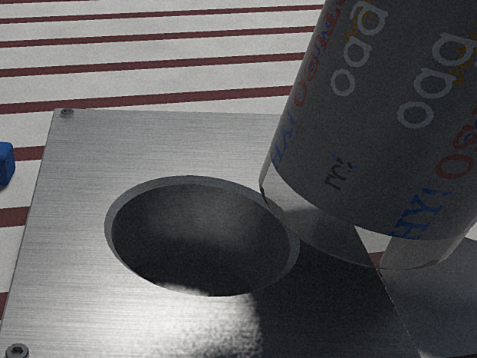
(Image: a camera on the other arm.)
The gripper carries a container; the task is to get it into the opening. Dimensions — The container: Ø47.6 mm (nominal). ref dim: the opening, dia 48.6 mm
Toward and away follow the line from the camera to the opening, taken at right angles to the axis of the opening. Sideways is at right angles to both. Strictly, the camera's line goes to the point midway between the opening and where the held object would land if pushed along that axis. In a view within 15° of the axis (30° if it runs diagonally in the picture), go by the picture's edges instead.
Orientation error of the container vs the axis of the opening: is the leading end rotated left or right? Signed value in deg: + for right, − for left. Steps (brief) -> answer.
Leading end at (350, 208)
30 mm back along its center line: (415, 93)
If it were straight, that would be at (399, 90)
The difference has a component of 16.4 px right
At about 5.27 px/mm, that's 16.4 / 5.27 = 3.1 mm
Its top leans asin(3.1 / 30) = 6° that way, so its leading end points left
Answer: -6
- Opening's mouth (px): (200, 227)
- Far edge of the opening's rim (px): (220, 182)
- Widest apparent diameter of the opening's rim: 181 px
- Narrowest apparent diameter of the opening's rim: 110 px
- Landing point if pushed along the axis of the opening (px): (336, 242)
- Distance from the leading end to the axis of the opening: 35.8 mm
